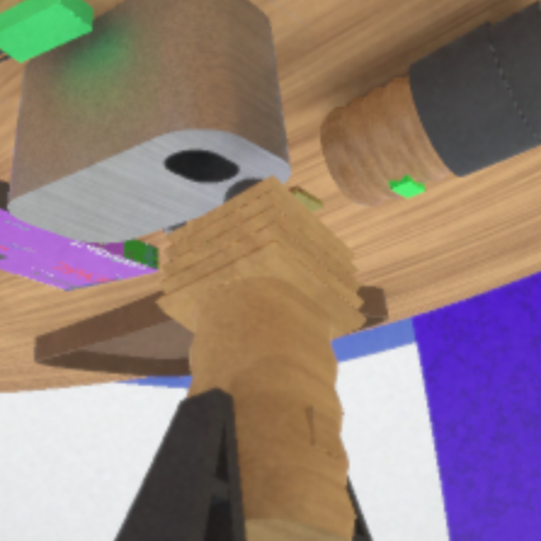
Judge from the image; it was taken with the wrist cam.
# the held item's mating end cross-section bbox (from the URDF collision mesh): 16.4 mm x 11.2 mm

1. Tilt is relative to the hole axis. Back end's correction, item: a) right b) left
a
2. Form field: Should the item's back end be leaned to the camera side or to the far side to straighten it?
The back end should be leaned 25° to the far side.
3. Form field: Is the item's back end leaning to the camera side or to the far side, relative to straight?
The back end leans 25° to the camera side.
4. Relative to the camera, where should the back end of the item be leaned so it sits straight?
Away from the camera
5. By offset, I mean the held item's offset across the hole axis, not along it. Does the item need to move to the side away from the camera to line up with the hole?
No
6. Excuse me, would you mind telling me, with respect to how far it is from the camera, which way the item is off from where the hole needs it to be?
Too far from the camera
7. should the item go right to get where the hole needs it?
no
